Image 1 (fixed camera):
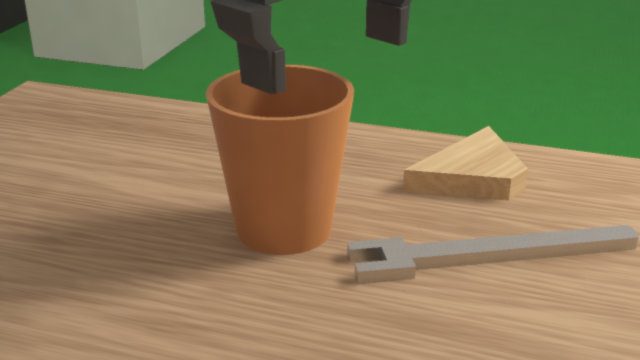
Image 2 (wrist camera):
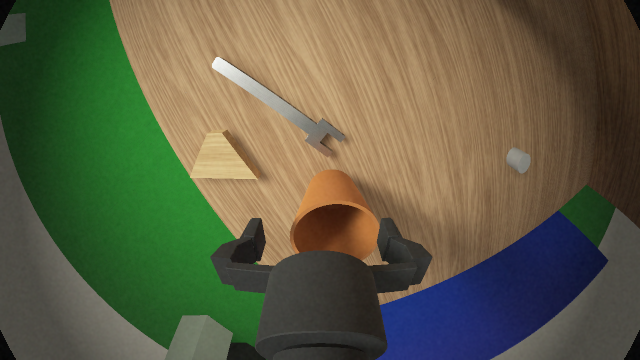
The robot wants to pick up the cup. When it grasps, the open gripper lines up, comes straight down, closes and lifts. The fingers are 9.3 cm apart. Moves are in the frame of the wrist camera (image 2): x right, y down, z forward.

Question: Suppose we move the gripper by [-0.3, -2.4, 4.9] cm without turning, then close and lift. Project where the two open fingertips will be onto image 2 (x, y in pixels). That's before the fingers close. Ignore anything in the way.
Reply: [272, 196] and [364, 196]

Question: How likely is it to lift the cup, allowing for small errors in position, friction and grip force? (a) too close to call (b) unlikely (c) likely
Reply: b

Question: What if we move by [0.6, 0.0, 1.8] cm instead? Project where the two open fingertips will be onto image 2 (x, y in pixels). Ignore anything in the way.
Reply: [276, 226] and [380, 225]

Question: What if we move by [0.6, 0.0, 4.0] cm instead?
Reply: [280, 221] and [374, 221]

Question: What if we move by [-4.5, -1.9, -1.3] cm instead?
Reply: [207, 207] and [323, 210]

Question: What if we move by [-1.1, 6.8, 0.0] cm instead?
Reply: [257, 301] and [361, 303]

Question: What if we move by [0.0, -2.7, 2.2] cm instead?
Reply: [269, 195] and [373, 195]

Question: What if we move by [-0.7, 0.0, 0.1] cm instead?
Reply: [256, 230] and [370, 230]

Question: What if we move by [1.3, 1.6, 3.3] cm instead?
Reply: [286, 238] and [381, 237]

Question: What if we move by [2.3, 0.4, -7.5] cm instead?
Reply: [272, 275] and [452, 265]
